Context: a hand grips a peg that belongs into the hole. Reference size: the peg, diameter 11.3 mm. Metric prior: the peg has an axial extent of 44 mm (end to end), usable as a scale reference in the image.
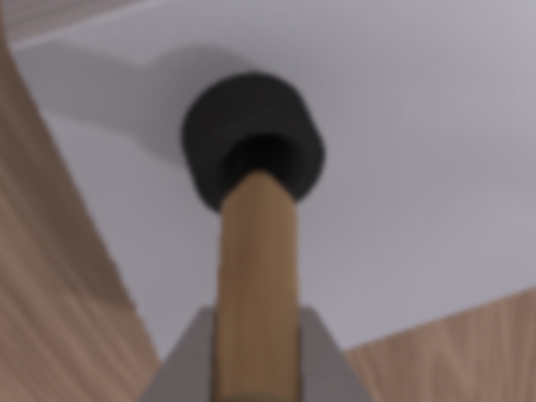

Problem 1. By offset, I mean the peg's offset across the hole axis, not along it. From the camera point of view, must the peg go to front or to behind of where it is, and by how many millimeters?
To front, 2.0 mm
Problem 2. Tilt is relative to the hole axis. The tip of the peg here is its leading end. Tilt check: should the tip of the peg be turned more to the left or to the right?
left
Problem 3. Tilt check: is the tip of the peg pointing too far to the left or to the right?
right
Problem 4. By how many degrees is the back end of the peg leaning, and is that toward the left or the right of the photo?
14°, toward the left.
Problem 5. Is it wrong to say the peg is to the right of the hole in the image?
Yes
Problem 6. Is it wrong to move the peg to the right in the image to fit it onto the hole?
No
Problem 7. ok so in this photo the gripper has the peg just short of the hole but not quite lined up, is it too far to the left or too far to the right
too far to the left
